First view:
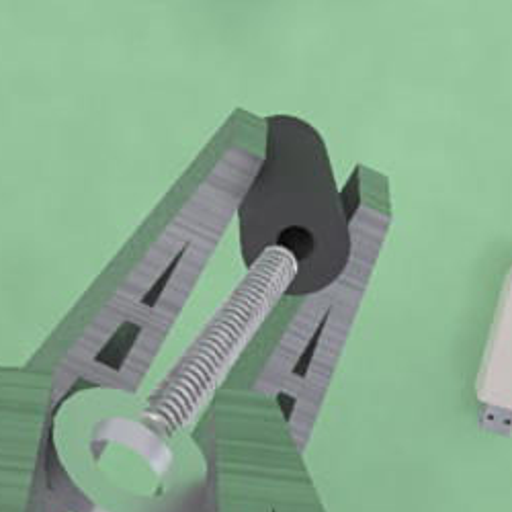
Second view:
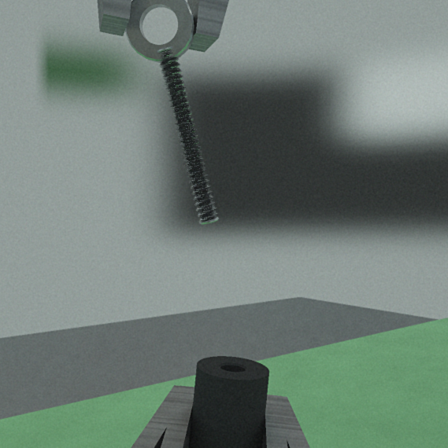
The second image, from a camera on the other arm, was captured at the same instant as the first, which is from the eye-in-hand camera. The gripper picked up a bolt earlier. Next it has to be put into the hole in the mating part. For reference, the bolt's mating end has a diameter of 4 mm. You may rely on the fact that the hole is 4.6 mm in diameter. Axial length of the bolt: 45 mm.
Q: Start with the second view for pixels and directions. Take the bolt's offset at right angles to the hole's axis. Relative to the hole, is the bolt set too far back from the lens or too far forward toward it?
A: Too far back from the lens, 7.3 mm.

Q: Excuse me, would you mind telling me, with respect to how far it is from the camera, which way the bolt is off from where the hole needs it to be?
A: Too far from the camera

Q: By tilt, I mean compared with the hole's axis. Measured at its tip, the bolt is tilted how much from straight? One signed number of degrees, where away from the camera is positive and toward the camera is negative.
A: +8°

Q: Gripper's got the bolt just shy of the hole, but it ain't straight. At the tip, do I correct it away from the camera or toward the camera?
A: Toward

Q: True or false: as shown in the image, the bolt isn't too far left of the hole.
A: False

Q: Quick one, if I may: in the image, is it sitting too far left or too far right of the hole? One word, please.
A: left

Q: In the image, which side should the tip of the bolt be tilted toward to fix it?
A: Left

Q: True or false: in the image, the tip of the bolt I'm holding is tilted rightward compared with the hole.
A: True
